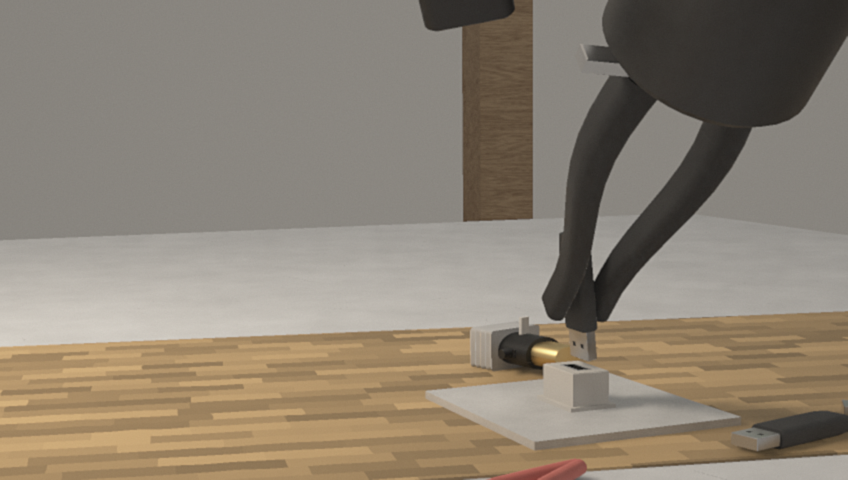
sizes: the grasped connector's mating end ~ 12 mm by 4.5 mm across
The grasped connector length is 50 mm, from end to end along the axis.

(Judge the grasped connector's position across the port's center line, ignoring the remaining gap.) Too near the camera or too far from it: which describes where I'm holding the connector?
Too far from it.

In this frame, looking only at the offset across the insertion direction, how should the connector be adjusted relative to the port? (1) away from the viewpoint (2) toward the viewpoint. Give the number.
2

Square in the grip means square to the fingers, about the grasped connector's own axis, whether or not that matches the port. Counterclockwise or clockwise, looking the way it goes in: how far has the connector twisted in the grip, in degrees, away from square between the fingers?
counterclockwise, 12 degrees

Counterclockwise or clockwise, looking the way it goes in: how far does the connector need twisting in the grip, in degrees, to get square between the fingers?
clockwise, 12 degrees

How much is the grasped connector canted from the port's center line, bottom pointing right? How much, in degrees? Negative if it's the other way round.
5

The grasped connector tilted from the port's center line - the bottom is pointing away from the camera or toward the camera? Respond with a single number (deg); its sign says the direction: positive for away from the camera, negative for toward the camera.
8

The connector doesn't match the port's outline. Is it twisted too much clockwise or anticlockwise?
anticlockwise

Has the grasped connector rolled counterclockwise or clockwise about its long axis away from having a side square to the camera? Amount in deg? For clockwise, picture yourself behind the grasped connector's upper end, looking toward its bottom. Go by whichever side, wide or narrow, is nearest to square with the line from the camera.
counterclockwise, 35°
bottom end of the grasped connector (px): (583, 357)
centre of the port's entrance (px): (575, 367)
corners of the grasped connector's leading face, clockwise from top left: (570, 355), (579, 352), (597, 359), (588, 361)
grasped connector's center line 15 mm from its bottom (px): (580, 321)
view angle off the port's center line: 79°
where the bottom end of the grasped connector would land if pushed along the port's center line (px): (583, 365)
